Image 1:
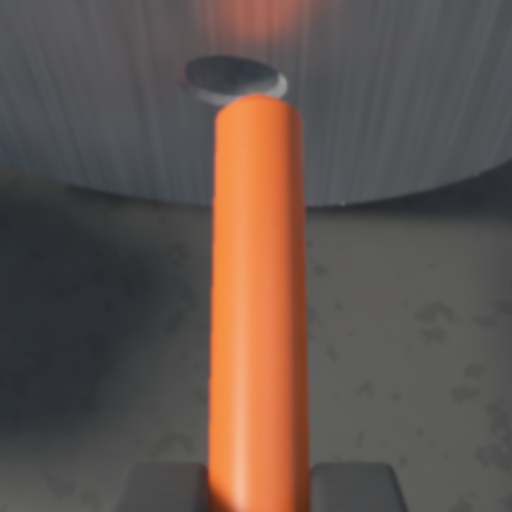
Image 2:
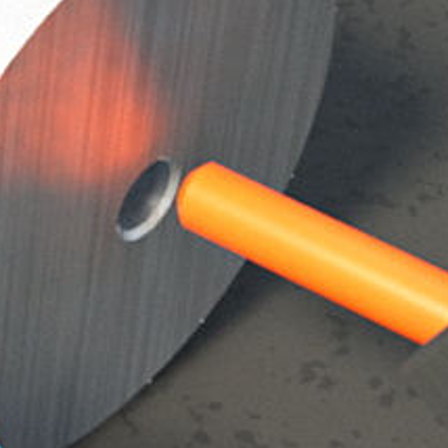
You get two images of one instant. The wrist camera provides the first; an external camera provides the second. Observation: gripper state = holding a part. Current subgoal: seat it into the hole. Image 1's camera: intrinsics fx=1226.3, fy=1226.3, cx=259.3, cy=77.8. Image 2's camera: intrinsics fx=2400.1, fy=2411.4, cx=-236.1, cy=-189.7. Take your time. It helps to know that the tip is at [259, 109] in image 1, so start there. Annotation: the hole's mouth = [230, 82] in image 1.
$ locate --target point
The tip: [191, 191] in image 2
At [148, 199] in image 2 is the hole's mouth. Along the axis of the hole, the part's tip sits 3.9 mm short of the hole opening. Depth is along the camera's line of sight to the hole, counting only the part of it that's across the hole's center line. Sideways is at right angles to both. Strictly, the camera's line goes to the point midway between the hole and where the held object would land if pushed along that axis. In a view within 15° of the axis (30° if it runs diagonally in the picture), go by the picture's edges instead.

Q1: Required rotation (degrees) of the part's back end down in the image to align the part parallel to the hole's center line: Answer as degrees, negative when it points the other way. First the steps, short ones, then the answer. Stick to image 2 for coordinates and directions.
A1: Tip at [191, 191]
30 mm back along its center line: [397, 291]
If it were straight, that would be at [383, 317]
The difference has a component of 30.0 px up in the image
At about 8.25 px/mm, that's 30.0 / 8.25 = 3.6 mm
Its back end leans asin(3.6 / 30) = 7° that way, so its tip points down in the image
Final answer: 7
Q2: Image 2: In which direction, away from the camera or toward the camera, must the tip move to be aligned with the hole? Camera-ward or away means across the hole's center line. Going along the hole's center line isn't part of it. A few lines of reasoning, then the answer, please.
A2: Image 2: tip at [191, 191], hole at [148, 199]
Image 1: tip at [259, 109], hole at [230, 82]
Let g be the gap along the axis, d the offset away from image 2's camera, and s the offset downward in image 2
s ≈ -3.9 mm
In image 2 it looks 4.0 mm out along the axis: 0.9 g + 0.44 d = 4.0
In image 1 it looks 3.4 mm across the axis (right is positive): 0.74 d - 0.67 s = 3.4
Solving: g = 3.9 mm, d = 1.1 mm
Final answer: Toward
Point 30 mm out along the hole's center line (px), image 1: [201, 353]
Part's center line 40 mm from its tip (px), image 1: [259, 495]
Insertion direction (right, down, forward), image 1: [0.09, -0.89, 0.45]
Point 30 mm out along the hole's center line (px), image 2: [336, 324]
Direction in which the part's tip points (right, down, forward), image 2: [-0.73, -0.30, 0.62]
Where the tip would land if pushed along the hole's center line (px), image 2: [167, 176]
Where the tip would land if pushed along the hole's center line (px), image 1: [262, 76]
